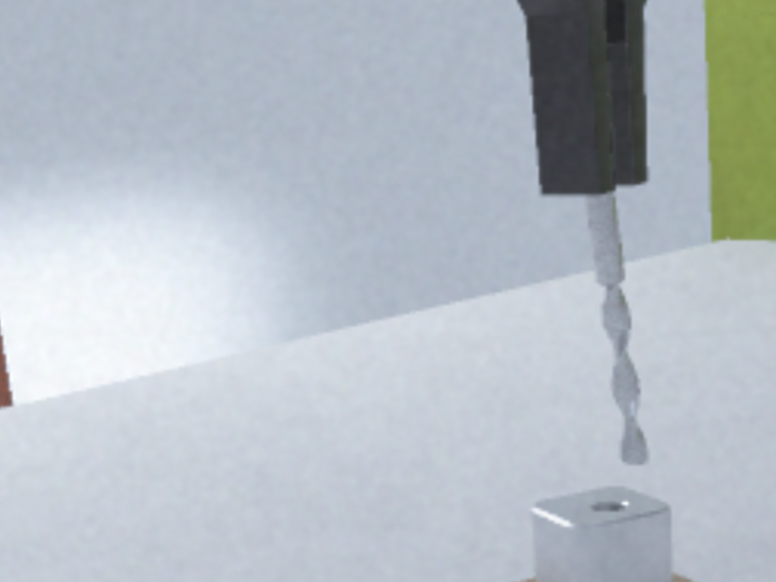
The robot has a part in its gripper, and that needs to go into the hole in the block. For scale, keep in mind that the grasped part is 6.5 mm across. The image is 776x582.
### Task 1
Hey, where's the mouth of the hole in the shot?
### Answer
(609, 506)

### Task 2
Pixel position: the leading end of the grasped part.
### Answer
(635, 462)

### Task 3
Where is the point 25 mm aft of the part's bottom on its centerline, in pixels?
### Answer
(621, 359)

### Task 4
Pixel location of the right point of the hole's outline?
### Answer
(626, 505)

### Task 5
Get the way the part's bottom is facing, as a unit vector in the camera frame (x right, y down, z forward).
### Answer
[0.15, 0.88, 0.46]

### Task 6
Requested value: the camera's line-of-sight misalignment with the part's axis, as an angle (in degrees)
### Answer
67

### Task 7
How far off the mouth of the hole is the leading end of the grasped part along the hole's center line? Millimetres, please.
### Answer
11.4 mm

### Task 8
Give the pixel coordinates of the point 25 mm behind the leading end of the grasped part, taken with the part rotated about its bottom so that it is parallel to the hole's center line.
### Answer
(630, 354)

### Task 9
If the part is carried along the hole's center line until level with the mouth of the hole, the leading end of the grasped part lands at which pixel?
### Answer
(637, 509)

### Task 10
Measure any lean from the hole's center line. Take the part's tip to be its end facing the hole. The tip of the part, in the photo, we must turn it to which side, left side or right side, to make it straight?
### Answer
left

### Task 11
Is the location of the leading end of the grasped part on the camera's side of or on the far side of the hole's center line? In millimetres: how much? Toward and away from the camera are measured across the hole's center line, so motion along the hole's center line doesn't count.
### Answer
Hard to tell from this view: probably between 14.0 mm to the camera's side and 2.0 mm to the camera's side. A closer look or another angle would help.

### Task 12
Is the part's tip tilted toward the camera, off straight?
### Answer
No.

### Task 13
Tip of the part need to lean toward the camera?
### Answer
Yes
